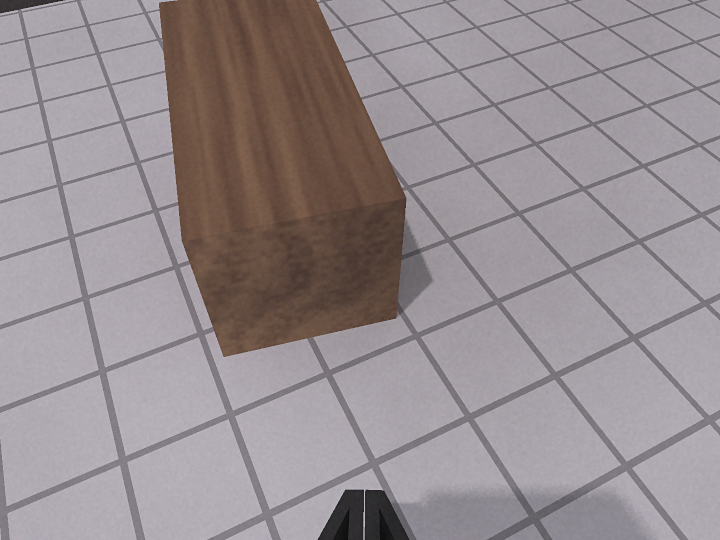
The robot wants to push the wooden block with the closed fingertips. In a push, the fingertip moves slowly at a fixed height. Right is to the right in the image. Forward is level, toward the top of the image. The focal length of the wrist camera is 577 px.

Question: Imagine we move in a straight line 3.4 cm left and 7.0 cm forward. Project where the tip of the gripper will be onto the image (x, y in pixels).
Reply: (224, 206)

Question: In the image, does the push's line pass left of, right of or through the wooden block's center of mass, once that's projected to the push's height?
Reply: Left of it

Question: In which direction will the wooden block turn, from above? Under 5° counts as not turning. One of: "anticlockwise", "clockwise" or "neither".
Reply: clockwise

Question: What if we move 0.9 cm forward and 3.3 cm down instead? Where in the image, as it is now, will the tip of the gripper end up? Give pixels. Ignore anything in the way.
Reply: (363, 510)

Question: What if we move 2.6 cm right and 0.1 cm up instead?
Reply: (521, 502)
